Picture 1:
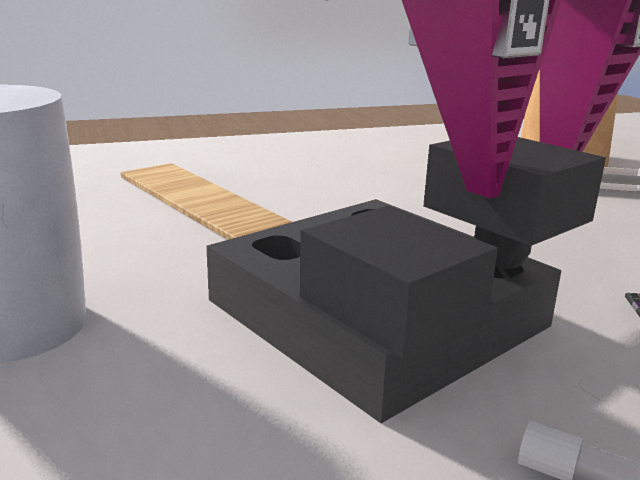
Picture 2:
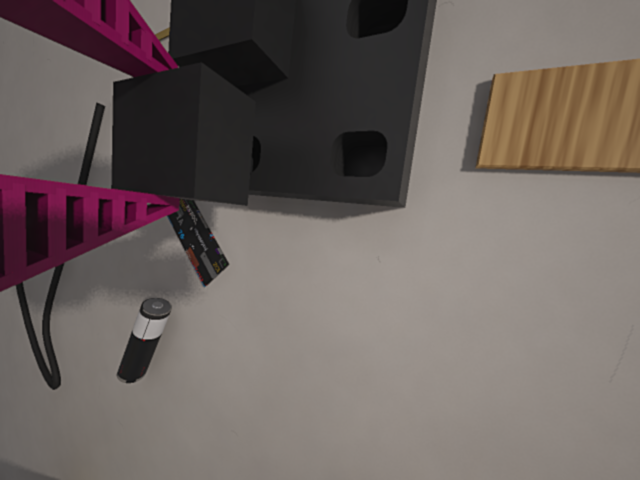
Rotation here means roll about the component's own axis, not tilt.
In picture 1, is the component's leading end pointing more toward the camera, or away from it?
Away

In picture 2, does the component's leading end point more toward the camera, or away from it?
Away

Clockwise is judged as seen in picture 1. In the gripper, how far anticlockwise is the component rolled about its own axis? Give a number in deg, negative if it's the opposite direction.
0
